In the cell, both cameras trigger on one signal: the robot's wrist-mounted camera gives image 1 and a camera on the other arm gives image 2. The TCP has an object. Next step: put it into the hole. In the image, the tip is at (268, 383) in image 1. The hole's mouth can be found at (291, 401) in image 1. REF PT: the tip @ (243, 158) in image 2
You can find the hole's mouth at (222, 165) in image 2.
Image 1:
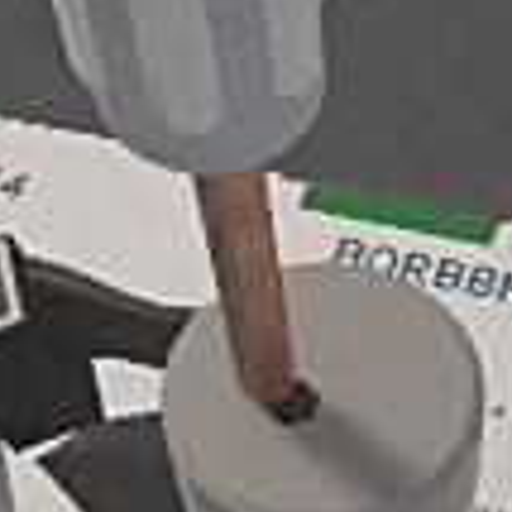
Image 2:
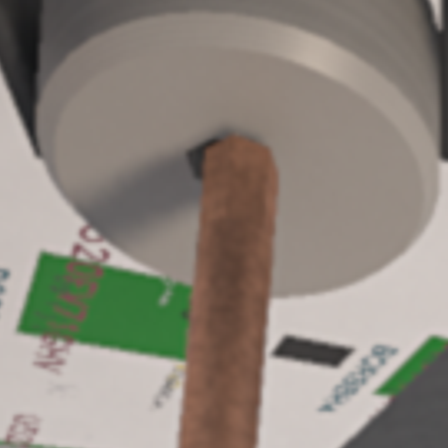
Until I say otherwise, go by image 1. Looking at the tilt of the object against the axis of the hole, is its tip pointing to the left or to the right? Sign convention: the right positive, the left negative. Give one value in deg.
+1

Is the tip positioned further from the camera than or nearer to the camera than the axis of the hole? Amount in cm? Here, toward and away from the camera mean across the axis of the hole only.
further, 0.25 cm

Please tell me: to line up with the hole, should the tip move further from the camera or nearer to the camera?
nearer

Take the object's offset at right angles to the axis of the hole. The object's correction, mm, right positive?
2.8 mm

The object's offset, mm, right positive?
-2.8 mm

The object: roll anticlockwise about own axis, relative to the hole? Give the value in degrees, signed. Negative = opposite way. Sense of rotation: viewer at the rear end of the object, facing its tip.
+5

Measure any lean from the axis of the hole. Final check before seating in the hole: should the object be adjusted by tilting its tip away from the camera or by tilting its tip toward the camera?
It should be adjusted by tilting its tip 3° toward the camera.

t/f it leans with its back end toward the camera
true
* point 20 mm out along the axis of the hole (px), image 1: (278, 303)
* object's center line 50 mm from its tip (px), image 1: (215, 106)
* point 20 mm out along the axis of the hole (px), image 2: (217, 336)
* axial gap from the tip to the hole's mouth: 0.12 cm
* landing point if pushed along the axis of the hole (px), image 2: (244, 148)
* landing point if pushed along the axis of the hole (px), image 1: (268, 388)

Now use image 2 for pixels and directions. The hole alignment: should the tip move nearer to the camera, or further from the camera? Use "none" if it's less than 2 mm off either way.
further

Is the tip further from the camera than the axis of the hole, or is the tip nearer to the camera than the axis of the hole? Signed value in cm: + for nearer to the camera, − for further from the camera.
+0.30
